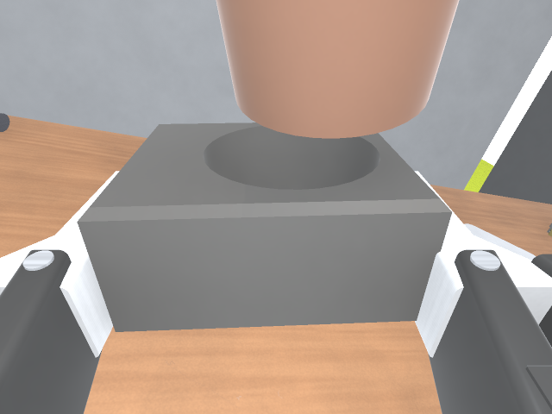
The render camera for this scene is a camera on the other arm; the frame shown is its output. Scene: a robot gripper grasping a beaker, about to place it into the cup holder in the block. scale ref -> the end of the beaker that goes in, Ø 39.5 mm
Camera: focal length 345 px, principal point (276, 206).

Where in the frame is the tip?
(329, 86)

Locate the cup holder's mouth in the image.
(290, 149)

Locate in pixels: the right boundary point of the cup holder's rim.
(378, 152)

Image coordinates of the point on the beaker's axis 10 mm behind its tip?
(331, 35)

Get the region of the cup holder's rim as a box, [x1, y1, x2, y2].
[203, 124, 379, 189]

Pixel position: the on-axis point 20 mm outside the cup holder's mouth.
(292, 60)

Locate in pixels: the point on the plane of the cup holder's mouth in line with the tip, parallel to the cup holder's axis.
(324, 154)

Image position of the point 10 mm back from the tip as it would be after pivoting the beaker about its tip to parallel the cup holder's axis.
(332, 33)

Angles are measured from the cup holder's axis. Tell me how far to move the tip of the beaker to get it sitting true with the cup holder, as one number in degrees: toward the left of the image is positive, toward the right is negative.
2°

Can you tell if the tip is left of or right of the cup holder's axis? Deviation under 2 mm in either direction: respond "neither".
right

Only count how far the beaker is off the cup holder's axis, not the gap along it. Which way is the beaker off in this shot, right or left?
It's off to the right.

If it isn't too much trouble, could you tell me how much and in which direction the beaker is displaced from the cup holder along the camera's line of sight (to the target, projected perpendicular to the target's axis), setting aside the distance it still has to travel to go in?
2 mm toward the camera

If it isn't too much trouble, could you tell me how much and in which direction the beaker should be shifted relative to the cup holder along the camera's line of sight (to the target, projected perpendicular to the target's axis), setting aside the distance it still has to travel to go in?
2 mm away from the camera

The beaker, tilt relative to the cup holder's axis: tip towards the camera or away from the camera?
away

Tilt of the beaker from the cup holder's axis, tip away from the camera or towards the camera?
away
